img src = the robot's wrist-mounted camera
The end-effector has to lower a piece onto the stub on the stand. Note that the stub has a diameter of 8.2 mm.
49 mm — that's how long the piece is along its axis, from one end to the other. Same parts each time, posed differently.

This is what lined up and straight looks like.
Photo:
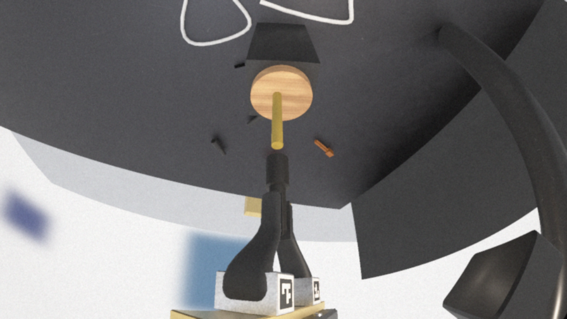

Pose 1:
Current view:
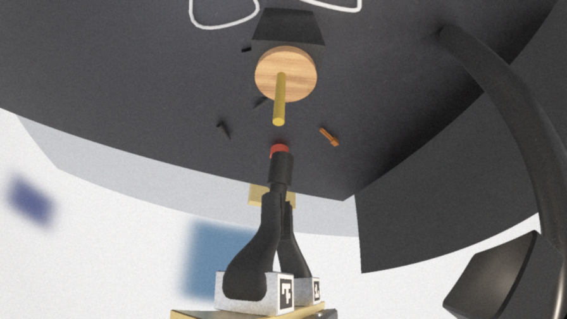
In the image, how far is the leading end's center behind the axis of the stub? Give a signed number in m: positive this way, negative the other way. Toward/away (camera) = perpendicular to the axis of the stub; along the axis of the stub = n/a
+0.0068
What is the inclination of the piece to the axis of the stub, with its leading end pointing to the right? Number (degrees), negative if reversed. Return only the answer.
+4.4
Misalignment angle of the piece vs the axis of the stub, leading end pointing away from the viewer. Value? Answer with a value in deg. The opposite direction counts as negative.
-3.8
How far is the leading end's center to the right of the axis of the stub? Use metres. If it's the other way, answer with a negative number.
+0.0040
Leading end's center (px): (282, 156)

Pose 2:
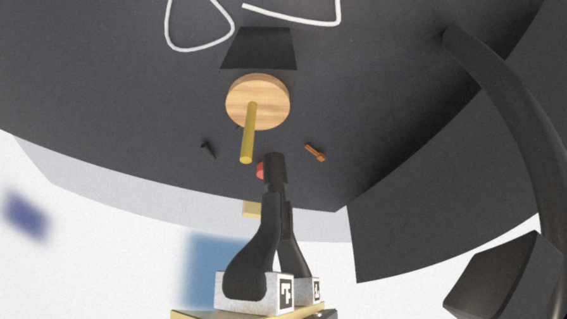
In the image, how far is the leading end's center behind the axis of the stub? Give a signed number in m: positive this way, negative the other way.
-0.0053
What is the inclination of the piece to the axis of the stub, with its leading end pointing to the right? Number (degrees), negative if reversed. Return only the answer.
-4.5
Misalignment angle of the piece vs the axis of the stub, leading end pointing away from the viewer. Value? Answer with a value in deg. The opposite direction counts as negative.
-1.8
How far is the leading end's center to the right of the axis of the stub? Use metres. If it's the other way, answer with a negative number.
+0.0184
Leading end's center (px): (273, 158)

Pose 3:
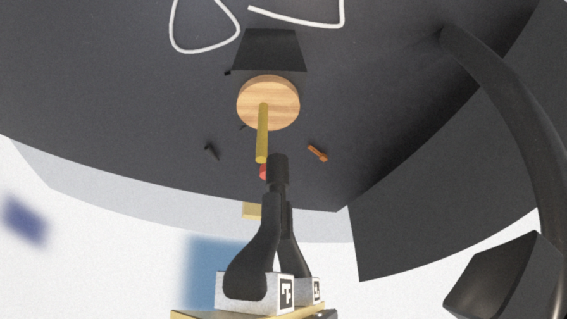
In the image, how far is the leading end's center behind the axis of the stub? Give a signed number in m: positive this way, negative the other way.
-0.0045
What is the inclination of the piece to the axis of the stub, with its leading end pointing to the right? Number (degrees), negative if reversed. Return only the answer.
+1.1
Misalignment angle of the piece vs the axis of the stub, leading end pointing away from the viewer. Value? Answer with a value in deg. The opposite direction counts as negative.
-0.5
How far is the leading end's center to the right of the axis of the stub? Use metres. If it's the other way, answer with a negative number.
+0.0107
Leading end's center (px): (277, 159)
